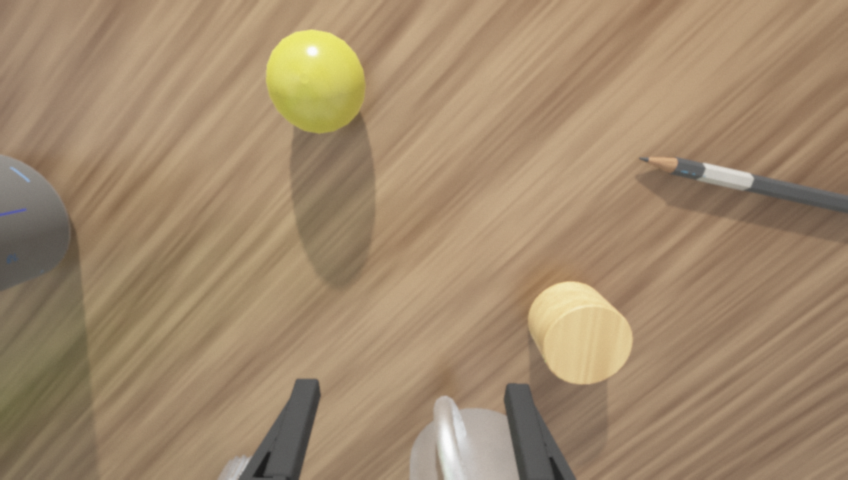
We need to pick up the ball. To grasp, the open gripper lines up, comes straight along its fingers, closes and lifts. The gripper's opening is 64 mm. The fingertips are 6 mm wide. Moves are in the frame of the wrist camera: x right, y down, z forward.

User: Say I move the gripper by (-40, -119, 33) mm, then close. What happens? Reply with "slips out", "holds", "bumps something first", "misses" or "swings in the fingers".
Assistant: holds
